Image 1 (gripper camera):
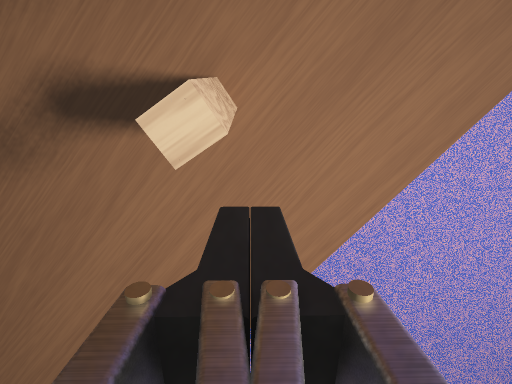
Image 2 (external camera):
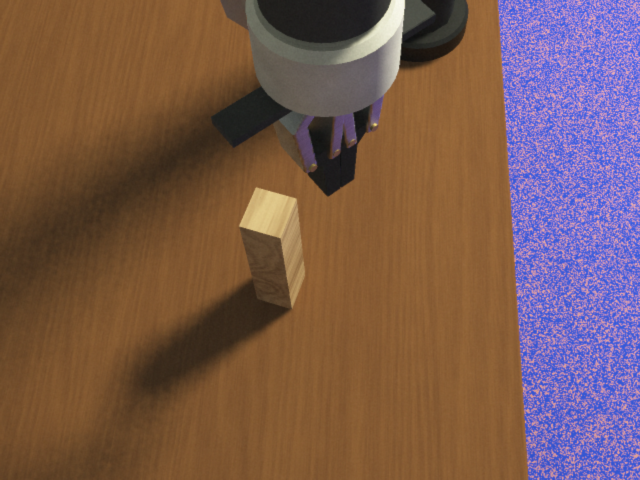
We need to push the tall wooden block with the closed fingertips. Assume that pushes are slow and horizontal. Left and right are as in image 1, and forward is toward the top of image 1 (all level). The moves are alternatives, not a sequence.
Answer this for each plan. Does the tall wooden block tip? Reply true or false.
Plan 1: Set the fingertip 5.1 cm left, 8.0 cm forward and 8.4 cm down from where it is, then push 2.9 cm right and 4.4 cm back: true
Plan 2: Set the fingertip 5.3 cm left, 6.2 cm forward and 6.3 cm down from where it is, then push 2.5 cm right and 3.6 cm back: true
